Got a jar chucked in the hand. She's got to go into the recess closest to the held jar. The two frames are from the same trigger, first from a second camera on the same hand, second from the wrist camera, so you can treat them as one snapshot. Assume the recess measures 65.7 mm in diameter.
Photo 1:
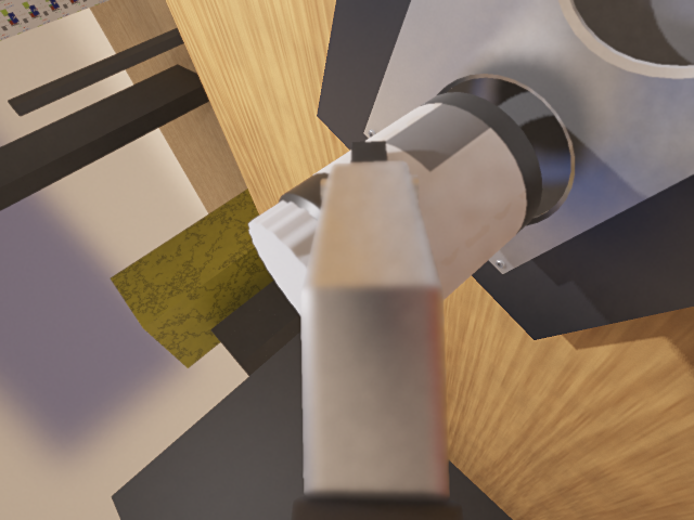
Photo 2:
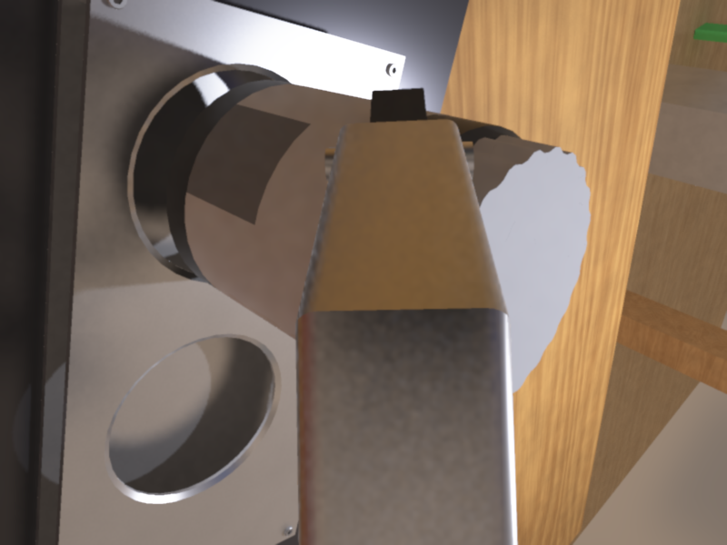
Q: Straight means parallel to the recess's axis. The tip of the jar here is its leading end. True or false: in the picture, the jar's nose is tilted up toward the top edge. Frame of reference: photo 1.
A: False
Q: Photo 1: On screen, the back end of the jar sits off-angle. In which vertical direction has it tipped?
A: Up
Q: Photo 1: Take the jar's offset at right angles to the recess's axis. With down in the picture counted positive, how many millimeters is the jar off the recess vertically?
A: -1.8 mm
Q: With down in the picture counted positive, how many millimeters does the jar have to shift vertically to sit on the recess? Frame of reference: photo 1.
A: 1.8 mm
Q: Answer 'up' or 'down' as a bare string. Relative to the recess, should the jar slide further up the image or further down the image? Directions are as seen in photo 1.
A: down
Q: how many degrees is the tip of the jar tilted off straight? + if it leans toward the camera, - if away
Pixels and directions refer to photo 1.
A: +2.4°
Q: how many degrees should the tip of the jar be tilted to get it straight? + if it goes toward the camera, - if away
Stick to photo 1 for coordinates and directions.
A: -2.4°
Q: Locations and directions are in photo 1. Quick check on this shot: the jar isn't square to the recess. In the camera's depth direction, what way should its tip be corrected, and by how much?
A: Away from the camera, 2.4°
